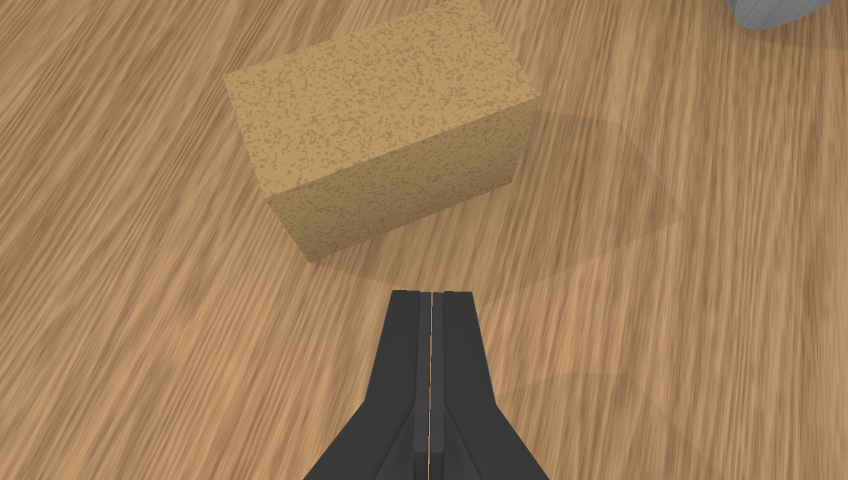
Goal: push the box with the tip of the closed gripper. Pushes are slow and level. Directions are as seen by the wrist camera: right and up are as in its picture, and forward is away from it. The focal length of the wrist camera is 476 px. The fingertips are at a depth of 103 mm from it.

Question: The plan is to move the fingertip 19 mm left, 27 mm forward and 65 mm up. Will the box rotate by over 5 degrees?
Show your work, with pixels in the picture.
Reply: The push goes from (431, 331) to (358, 74).
In the picture, it goes mostly up.
The center of mass is at (386, 136). Projected to the push's height, it's at (384, 122).
The push's line passes left of the center of mass.
Pushing up, left of the center of mass, turns it clockwise.
Answer: Yes.
